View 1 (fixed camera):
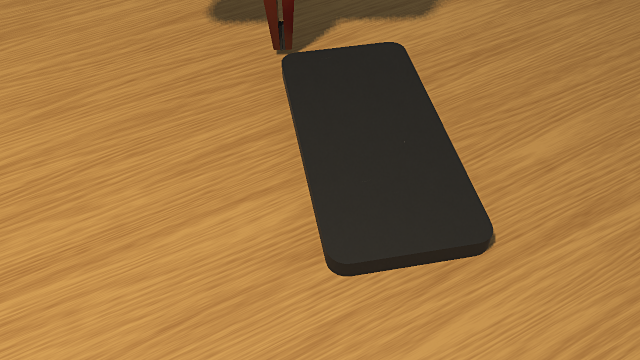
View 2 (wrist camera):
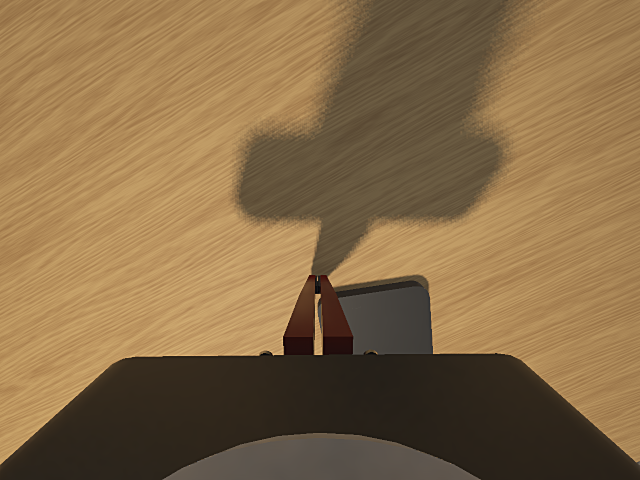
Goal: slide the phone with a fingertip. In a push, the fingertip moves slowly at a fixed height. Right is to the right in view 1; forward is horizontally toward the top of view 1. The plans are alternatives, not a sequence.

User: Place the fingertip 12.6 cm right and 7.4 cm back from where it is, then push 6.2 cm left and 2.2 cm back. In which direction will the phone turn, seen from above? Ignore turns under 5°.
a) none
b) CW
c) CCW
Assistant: b

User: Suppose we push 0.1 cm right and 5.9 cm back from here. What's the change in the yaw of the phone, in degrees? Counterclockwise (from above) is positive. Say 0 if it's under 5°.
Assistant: 15

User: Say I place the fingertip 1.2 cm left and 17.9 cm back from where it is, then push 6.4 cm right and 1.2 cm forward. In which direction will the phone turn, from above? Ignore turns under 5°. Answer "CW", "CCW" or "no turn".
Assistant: CCW

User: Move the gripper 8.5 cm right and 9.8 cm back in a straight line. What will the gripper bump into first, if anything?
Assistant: The phone

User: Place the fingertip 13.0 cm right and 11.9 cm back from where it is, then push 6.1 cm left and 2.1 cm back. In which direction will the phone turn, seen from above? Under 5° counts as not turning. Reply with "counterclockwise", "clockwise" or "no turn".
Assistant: clockwise

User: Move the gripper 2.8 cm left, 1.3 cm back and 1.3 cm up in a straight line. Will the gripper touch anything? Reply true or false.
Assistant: false

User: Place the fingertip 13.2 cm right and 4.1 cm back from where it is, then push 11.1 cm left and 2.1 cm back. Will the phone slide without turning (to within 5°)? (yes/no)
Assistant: no

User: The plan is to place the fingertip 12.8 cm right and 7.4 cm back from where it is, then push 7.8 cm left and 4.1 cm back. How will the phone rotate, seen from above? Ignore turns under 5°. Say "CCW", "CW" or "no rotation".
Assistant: CW

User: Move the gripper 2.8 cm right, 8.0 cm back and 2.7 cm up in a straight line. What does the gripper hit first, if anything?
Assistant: The phone

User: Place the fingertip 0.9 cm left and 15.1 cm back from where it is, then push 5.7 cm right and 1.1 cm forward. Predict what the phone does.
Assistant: It slides, and turns counterclockwise by about 15° (seen from above).
